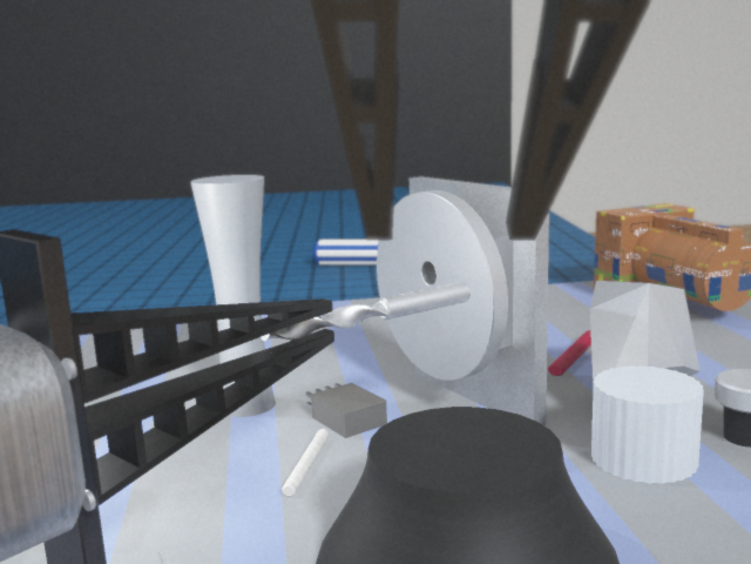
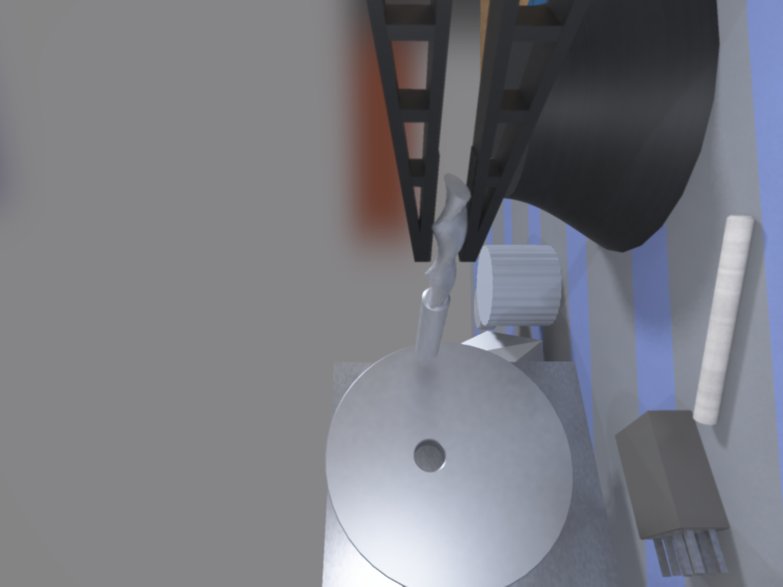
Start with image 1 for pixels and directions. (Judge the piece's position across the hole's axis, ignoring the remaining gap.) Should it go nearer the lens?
No

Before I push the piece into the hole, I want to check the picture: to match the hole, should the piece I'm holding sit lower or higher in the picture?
higher
